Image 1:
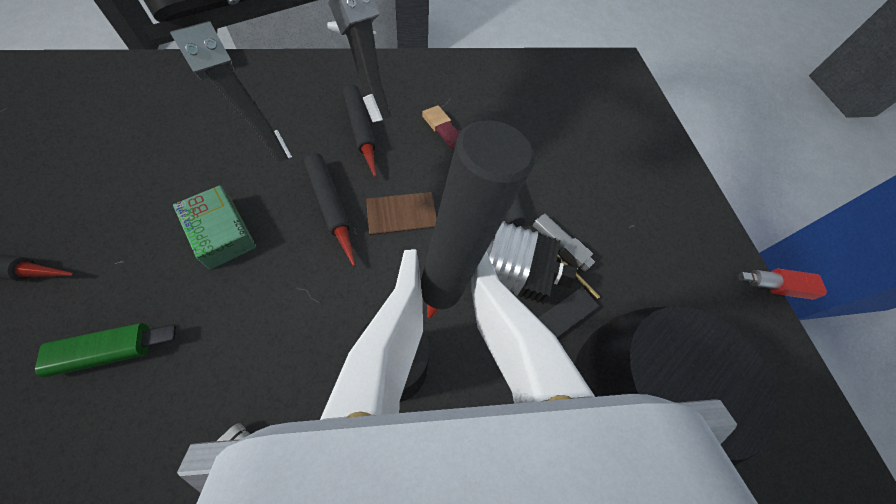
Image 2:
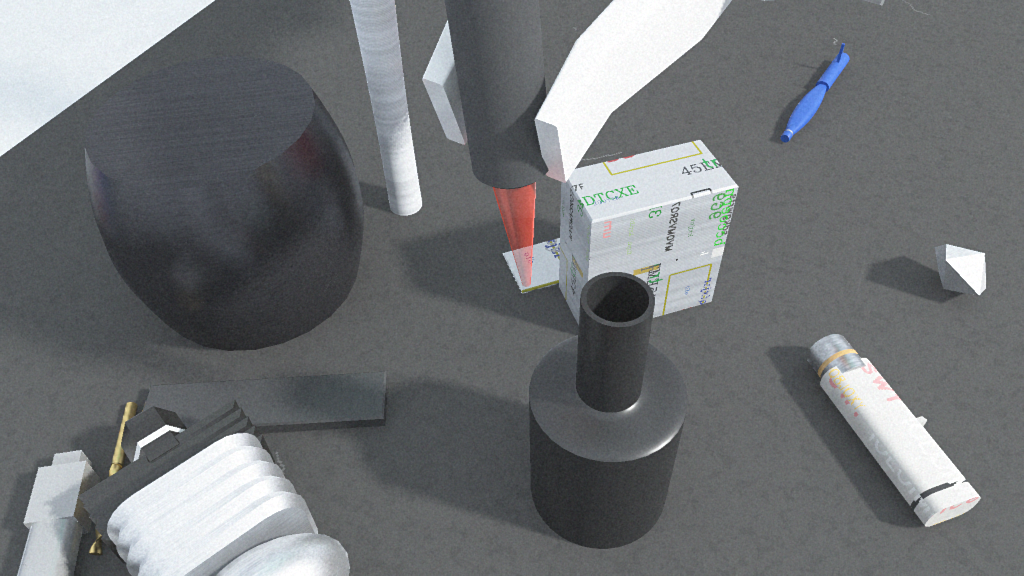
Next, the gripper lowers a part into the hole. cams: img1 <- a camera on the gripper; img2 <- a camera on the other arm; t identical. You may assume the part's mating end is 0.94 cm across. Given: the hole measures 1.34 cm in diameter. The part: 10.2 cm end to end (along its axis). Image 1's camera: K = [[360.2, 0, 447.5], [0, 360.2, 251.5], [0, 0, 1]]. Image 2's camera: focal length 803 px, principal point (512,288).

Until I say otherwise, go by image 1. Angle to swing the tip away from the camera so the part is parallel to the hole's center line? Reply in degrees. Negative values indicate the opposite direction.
-1

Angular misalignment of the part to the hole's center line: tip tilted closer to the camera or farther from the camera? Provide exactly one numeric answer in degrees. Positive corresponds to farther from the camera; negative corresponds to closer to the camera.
+1

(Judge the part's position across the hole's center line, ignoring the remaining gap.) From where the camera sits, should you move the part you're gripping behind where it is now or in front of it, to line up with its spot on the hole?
In front

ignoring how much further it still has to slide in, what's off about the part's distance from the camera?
it's too far

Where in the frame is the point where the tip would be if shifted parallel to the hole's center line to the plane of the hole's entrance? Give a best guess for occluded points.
(429,317)

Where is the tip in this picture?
(429,316)

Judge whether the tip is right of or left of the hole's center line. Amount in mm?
right, 19.2 mm

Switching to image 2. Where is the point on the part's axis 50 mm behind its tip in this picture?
(501,76)

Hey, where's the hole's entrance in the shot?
(617,298)

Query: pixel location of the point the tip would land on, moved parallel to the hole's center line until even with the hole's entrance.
(526,288)

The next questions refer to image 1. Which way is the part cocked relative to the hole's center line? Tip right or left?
left

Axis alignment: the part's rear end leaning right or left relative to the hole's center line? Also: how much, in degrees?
right, 5°

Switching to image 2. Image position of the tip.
(526,283)

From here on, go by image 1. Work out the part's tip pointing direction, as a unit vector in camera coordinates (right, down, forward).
[-0.17, 0.46, 0.87]

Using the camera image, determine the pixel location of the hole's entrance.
(385,332)

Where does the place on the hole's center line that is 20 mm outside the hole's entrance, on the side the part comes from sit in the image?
(381,317)

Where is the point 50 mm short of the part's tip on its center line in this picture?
(449,267)
